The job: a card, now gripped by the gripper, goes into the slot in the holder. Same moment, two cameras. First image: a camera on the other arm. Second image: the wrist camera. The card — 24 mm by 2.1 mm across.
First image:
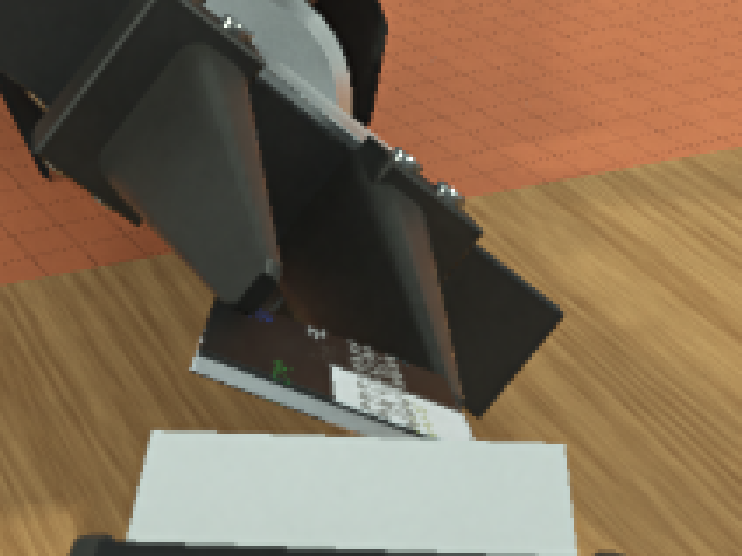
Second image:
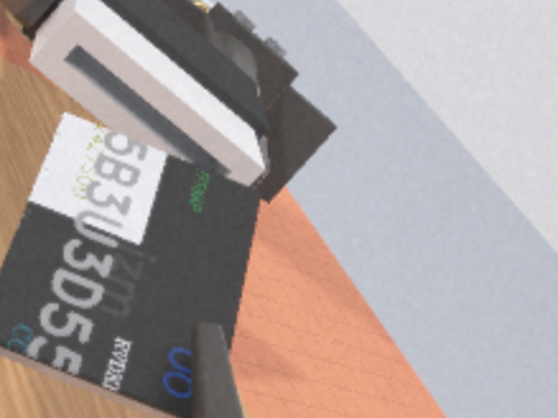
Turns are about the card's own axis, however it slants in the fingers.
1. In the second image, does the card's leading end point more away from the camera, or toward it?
Away

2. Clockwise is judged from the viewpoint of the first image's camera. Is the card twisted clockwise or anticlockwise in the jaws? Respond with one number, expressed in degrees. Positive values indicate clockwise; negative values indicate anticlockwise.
-17
